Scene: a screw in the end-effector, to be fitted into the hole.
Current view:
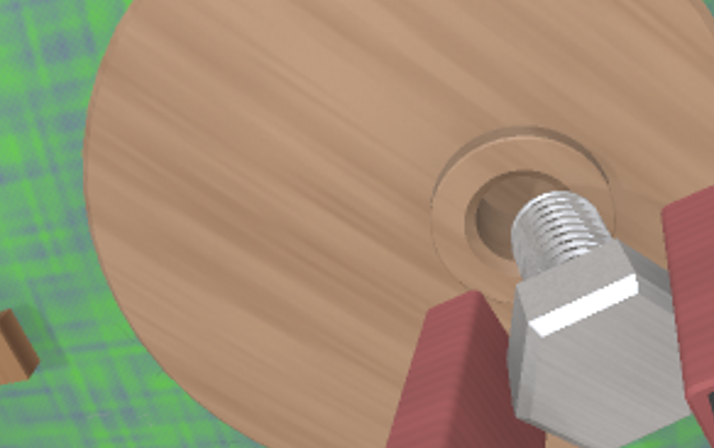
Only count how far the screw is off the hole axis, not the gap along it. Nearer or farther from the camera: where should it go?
farther
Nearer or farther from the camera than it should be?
nearer
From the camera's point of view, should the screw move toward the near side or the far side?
Toward the far side.
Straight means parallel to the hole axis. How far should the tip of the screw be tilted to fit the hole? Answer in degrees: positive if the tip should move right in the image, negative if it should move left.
+7°
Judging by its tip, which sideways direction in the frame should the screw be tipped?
Right
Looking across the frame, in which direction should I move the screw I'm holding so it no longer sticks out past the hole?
To the left.
